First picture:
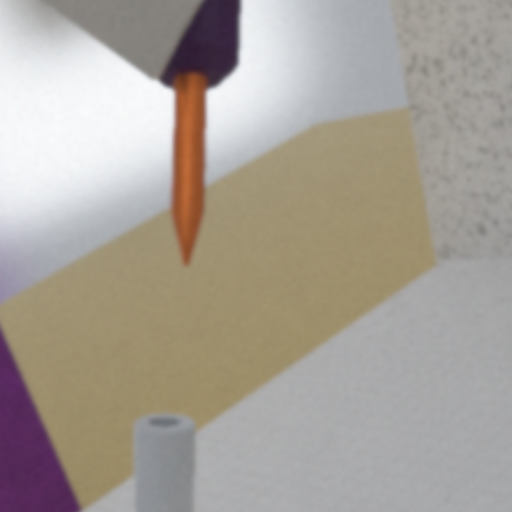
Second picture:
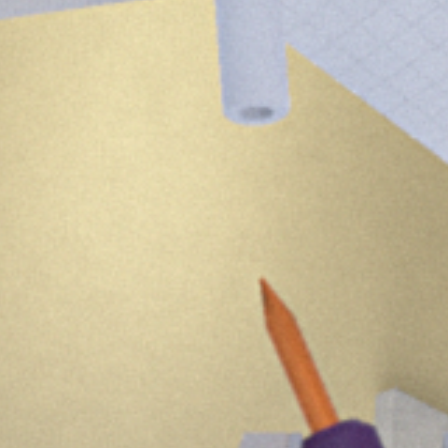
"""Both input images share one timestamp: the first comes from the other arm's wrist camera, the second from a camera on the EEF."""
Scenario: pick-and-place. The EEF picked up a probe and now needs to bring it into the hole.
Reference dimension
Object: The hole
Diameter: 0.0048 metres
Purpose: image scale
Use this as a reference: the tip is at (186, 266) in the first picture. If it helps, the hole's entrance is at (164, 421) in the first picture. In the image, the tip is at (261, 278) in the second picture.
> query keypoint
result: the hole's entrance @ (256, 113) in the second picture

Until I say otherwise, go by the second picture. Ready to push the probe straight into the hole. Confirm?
No. Tilt the probe's tail end 19° left and 3° to the far side, pivoting on its tip. Move the probe 1.0 mm right and 3.1 mm to the near side. Then slide it straight in.
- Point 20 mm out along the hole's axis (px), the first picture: (165, 281)
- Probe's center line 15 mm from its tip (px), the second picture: (303, 375)
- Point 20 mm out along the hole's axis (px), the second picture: (266, 256)
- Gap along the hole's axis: 22.3 mm
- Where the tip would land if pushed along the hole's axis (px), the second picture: (250, 122)
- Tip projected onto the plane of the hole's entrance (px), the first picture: (184, 424)

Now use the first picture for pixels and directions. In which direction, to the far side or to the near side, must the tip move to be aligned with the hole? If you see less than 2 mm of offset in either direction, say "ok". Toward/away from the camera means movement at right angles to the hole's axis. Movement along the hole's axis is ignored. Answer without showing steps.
ok

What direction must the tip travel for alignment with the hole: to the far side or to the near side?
Far side
